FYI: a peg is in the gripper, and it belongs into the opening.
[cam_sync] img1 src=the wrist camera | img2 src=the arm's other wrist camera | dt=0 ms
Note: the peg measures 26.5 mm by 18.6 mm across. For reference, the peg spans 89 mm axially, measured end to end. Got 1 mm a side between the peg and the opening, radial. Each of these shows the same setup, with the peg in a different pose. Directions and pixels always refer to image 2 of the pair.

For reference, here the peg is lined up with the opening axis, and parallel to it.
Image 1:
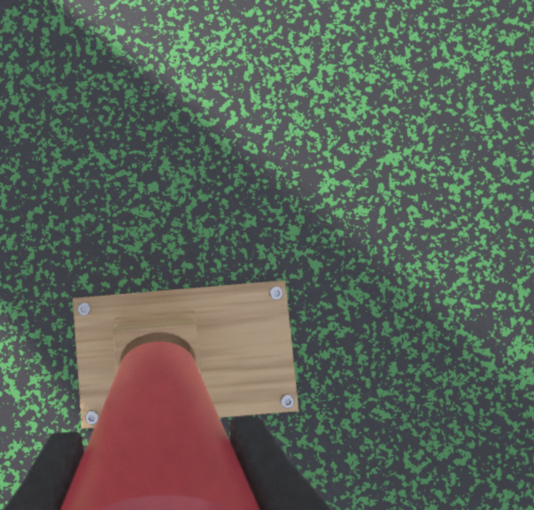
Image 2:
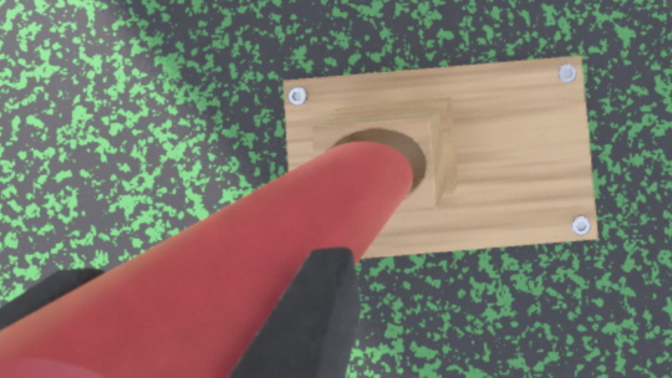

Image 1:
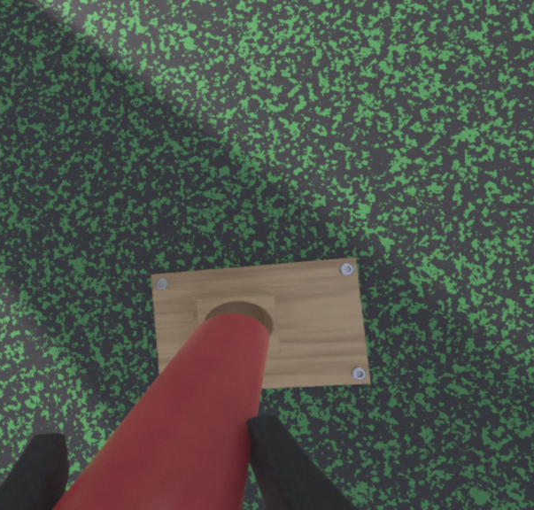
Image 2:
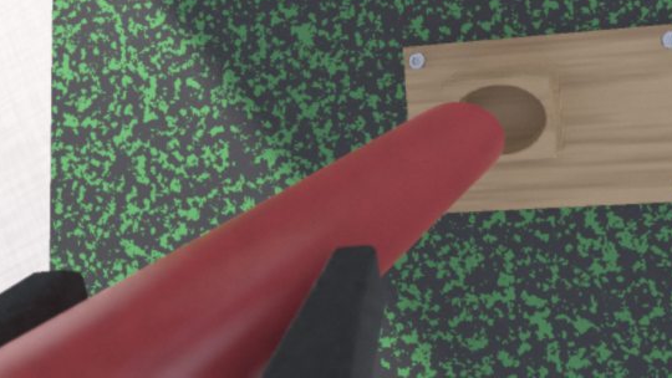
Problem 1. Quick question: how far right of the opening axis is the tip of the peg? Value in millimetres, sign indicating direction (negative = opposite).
-6
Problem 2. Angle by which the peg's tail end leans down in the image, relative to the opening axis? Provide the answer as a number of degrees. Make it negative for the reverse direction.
9.4
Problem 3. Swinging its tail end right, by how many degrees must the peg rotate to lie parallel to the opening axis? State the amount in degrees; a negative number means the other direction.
14.3
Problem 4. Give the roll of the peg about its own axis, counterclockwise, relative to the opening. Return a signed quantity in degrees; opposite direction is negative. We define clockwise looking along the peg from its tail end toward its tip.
10.6
